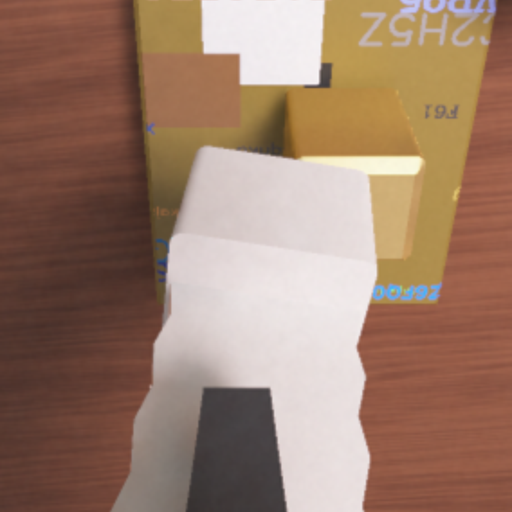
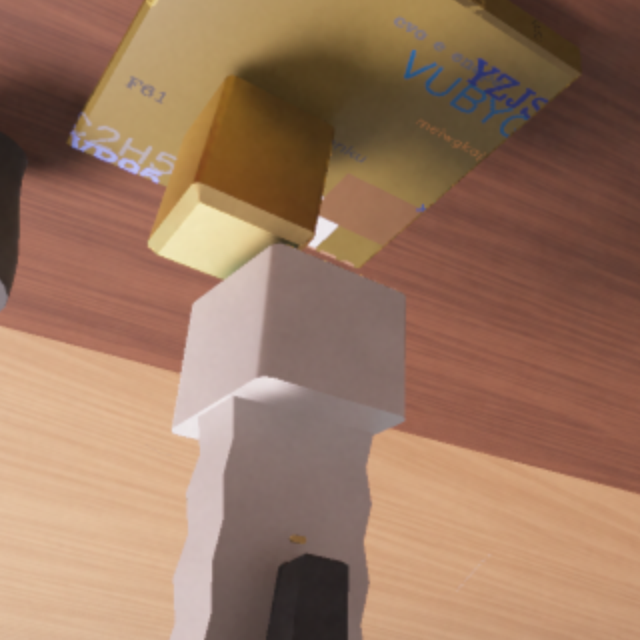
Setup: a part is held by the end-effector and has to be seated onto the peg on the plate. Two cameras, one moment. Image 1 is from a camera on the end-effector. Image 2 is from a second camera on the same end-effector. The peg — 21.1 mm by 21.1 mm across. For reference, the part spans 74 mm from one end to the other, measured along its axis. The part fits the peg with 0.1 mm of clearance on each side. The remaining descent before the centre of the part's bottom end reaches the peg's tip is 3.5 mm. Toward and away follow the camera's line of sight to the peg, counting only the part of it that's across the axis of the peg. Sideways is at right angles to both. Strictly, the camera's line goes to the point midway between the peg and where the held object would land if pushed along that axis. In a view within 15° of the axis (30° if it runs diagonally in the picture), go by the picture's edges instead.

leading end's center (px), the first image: (271, 227)
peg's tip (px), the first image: (356, 218)
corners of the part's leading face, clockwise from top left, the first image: (196, 143), (371, 170), (337, 301), (182, 277)
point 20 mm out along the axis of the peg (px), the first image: (374, 300)
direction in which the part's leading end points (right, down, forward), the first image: [0.10, -0.54, 0.84]
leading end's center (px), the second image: (300, 300)
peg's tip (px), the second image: (228, 249)
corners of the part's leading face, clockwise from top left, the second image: (188, 305), (276, 239), (410, 295), (319, 349)
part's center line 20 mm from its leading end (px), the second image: (290, 410)
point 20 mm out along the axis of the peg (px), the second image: (200, 356)
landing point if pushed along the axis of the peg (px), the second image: (303, 283)
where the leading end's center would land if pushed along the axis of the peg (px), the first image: (270, 214)
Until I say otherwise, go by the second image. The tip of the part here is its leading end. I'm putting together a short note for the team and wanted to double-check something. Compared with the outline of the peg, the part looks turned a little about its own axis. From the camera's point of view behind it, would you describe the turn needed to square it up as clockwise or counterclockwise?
Counterclockwise
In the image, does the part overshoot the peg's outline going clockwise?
Yes.
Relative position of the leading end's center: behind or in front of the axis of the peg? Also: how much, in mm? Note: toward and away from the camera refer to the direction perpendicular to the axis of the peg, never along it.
5 mm behind
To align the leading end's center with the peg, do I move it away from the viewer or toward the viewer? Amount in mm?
5 mm toward
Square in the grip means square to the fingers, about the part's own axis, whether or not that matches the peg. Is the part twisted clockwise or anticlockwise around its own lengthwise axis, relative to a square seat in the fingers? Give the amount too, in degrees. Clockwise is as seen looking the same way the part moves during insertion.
7° clockwise
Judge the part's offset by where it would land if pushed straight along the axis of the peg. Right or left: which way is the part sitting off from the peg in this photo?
right
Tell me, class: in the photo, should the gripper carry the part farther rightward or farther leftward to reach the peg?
It should carry it farther leftward.
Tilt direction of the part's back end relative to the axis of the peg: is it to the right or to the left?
right
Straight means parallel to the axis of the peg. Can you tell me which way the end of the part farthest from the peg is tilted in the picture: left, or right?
Right
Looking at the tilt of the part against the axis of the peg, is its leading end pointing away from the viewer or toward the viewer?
toward
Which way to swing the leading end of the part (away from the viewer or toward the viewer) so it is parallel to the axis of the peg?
away
